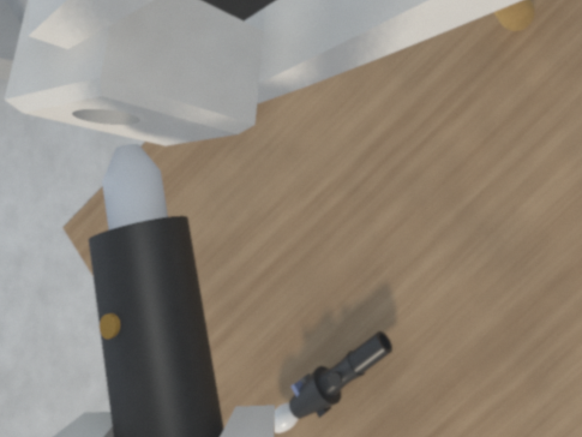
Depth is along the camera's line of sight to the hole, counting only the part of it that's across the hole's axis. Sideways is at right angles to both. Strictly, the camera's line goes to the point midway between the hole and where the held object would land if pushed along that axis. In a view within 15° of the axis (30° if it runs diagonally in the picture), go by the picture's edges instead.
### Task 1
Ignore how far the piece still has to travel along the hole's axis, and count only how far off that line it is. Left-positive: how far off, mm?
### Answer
-4.0 mm
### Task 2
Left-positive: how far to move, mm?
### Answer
4.0 mm
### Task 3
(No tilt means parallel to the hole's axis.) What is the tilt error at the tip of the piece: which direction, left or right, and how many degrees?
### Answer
Left, 15°
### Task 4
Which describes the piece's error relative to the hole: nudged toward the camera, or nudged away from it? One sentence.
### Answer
It's nudged away from the camera.
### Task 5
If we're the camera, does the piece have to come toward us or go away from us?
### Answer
toward us
